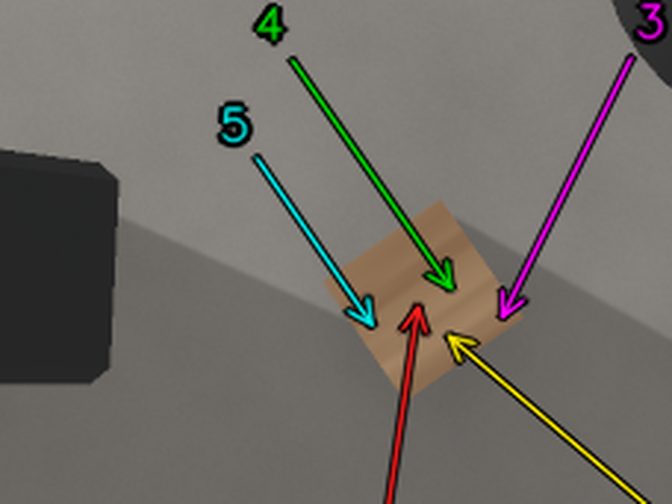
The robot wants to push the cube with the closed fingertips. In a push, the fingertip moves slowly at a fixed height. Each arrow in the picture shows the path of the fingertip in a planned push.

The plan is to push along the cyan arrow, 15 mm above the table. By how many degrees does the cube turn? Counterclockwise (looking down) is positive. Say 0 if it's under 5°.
36
